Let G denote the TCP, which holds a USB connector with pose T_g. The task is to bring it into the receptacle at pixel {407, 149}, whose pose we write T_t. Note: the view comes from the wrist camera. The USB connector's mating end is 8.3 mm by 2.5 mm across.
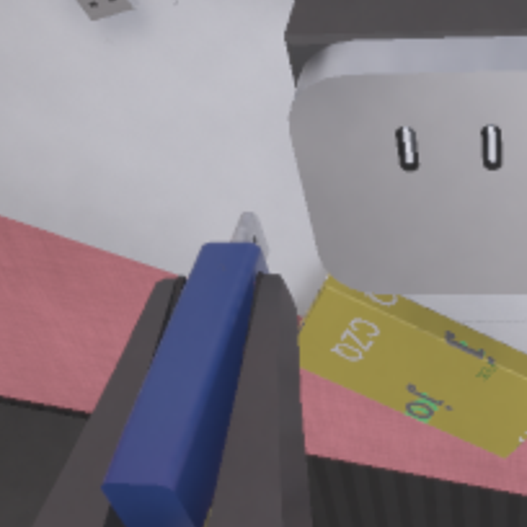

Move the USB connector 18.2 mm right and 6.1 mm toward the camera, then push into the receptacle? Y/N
No. Tilt the USB connector's rear end 3.6° right, pivoting on its tip. Twist it 2.5° clockwise, as seen from its rear end. Then make that move, and guide it straight in.

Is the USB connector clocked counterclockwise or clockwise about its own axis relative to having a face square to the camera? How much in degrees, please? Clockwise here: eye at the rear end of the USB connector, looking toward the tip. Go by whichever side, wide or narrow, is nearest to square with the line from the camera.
Counterclockwise, 27.9°

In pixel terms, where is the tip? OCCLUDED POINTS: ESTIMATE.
(255, 232)

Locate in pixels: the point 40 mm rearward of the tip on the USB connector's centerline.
(153, 507)

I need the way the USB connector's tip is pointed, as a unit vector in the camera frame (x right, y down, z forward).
[0.10, -0.67, 0.74]

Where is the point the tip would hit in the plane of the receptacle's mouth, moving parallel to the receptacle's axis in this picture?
(277, 154)

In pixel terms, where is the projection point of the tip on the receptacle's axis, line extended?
(397, 227)

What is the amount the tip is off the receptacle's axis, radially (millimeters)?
19.2 mm
